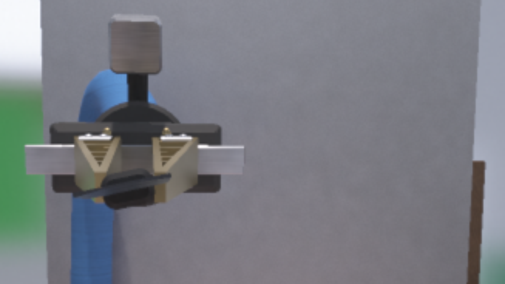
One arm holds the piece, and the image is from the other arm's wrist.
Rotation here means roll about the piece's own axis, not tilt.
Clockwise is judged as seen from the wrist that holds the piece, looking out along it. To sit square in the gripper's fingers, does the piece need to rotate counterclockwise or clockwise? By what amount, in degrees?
Counterclockwise, 12°

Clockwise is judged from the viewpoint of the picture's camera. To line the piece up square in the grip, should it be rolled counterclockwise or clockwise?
Clockwise
